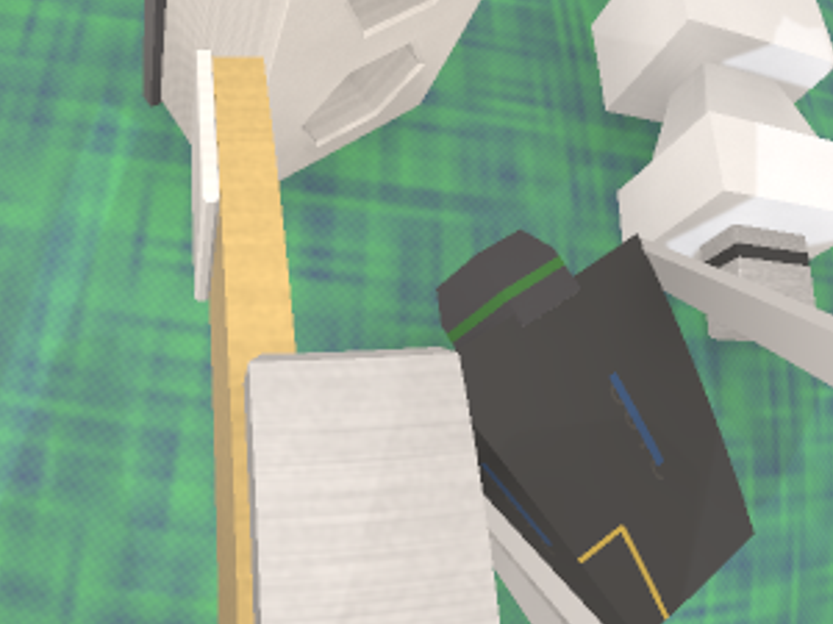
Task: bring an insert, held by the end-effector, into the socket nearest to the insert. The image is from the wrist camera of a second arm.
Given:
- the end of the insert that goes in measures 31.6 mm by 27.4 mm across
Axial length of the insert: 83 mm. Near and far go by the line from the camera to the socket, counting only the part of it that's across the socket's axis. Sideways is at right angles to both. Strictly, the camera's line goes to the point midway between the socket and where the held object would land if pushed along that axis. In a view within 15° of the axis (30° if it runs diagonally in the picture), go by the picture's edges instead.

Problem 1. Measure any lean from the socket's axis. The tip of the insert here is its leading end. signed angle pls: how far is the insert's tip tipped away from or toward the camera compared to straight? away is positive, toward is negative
+7°
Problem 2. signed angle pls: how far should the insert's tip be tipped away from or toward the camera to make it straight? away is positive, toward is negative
-7°
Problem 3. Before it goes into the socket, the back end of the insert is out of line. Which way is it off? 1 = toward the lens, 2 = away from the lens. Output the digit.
1
